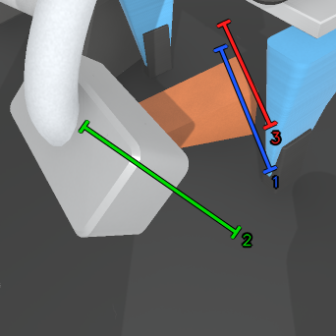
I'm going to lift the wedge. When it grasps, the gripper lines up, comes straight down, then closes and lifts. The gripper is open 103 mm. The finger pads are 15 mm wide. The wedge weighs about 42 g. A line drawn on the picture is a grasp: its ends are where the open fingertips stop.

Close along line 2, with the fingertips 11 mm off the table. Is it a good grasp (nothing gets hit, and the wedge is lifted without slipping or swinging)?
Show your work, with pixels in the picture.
Open fingertips: (83, 126) and (236, 232)
Way in: clear.
Between the pads: nothing. They close 4 mm short of it.
Answer: No.
